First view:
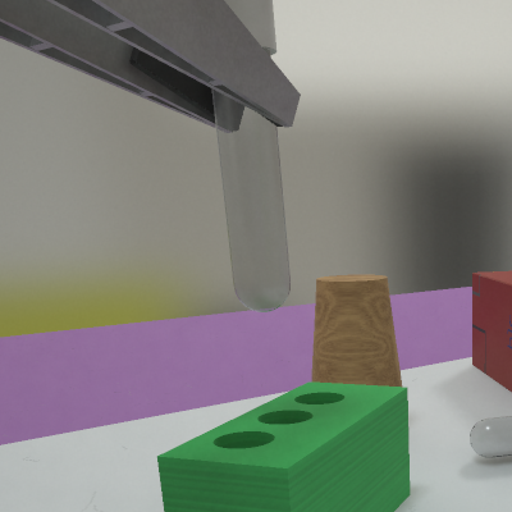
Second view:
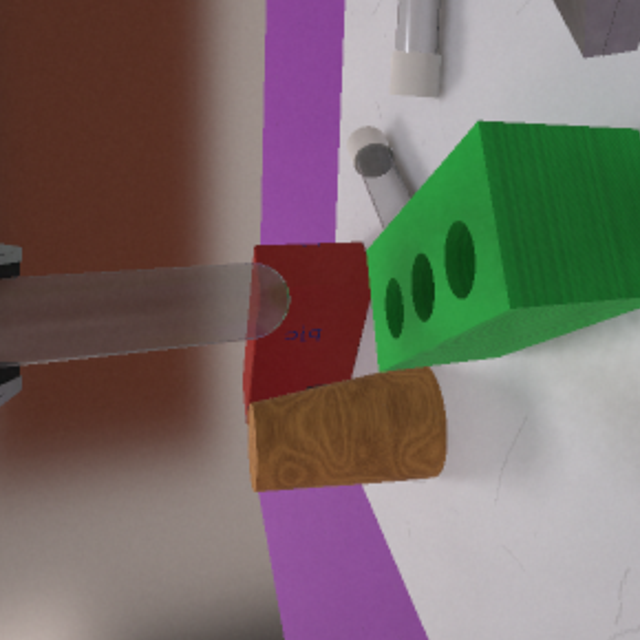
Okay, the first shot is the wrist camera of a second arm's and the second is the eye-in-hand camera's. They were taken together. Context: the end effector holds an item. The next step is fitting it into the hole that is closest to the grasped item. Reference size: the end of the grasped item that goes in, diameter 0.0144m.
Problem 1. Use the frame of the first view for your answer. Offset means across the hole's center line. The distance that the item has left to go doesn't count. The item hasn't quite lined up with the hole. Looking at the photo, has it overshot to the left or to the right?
It has overshot to the left.

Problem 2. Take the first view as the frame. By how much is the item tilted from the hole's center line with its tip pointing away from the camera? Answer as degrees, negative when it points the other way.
0

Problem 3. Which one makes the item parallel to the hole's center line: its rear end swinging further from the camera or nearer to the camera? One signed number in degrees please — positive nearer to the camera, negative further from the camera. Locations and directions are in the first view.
0

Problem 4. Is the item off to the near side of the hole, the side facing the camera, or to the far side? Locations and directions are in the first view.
near

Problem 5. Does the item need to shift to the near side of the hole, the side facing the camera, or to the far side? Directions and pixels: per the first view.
far

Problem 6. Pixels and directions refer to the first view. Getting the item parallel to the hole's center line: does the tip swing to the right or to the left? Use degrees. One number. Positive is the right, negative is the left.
-1
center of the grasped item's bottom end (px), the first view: [265, 311]
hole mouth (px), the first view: [285, 417]
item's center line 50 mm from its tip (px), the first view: [243, 97]
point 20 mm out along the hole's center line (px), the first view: [279, 343]
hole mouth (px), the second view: [422, 287]
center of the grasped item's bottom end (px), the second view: [288, 297]
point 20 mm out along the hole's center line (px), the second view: [330, 293]
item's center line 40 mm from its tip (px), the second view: [39, 319]
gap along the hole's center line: 29 mm
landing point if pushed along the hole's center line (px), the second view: [429, 288]
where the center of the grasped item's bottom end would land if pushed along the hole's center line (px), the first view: [273, 420]
